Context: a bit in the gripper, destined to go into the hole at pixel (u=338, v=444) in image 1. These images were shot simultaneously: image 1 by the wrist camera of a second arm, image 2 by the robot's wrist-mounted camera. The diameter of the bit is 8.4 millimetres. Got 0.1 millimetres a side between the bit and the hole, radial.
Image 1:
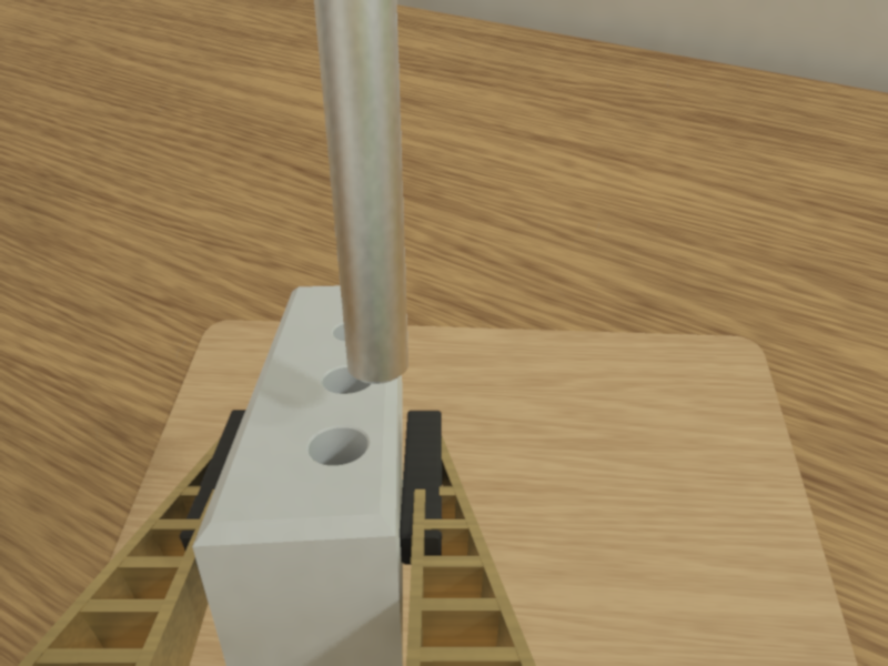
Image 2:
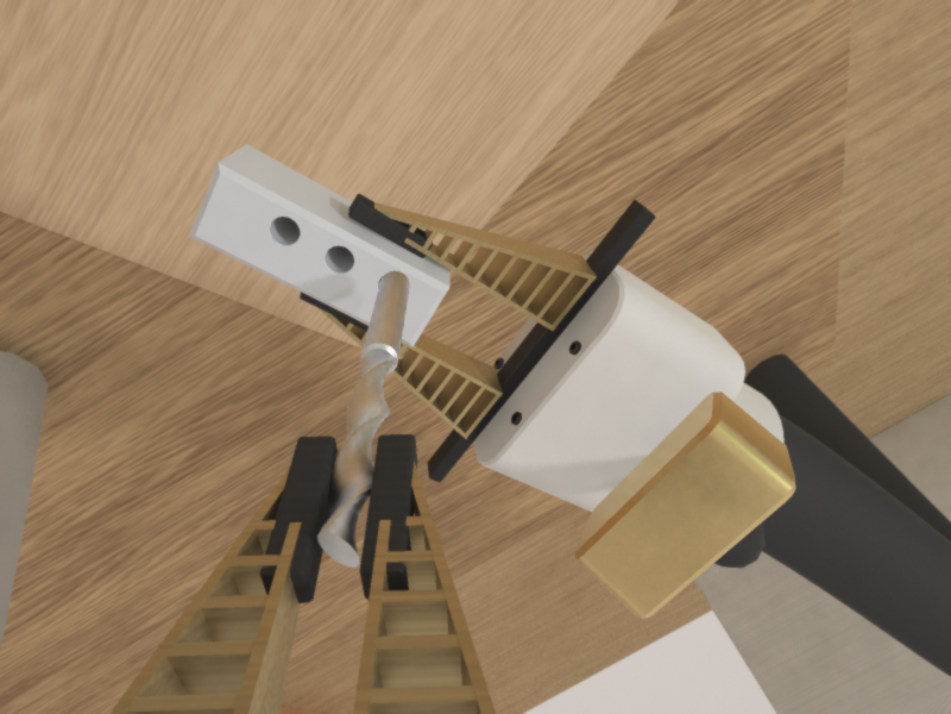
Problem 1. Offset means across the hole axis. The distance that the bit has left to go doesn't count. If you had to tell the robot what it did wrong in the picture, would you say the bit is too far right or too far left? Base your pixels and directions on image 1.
I'd say it's too far right.

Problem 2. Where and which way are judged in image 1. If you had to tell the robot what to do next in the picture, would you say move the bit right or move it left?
I'd say move it left.

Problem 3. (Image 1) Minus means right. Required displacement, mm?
6 mm
